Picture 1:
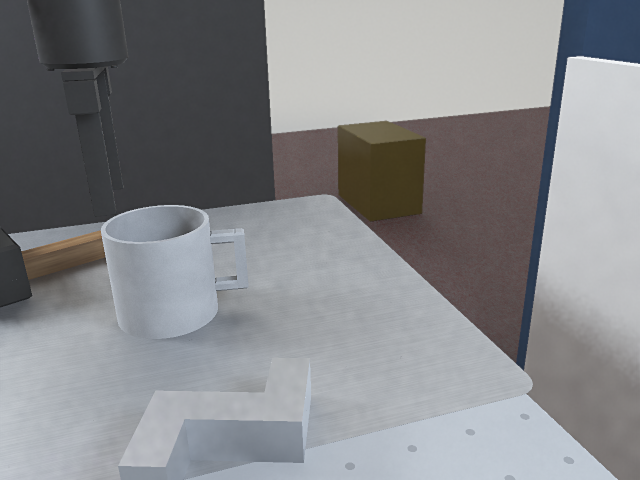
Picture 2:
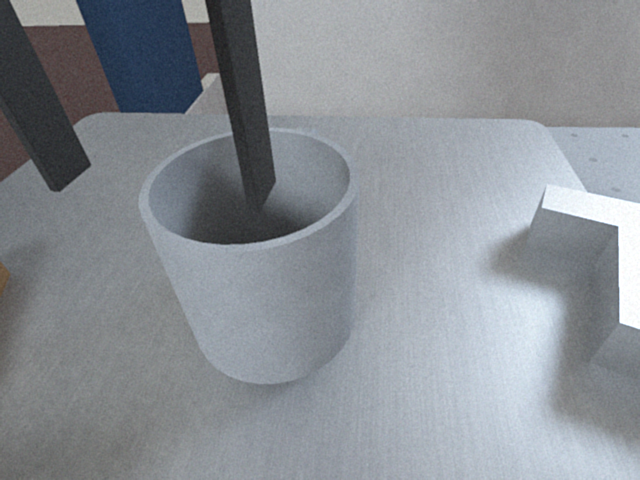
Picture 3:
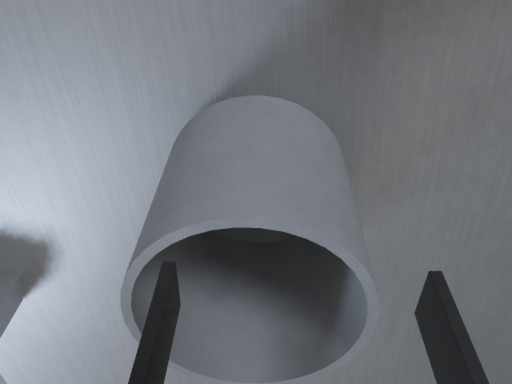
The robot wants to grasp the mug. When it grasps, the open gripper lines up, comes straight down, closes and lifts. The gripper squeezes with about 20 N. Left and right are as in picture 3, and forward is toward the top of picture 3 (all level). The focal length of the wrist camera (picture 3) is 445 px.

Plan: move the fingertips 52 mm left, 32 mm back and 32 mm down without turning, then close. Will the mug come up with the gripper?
Yes.

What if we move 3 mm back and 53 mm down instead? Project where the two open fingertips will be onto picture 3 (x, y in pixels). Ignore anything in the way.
[205, 177] and [377, 183]

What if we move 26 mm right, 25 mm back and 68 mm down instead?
[276, 203] and [426, 208]

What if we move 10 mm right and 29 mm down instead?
[228, 213] and [429, 219]

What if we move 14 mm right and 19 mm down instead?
[238, 233] and [450, 240]

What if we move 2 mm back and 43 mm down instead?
[201, 191] and [384, 197]

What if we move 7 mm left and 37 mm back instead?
[168, 365] and [371, 373]

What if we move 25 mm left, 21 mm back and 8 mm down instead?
[106, 309] and [311, 317]
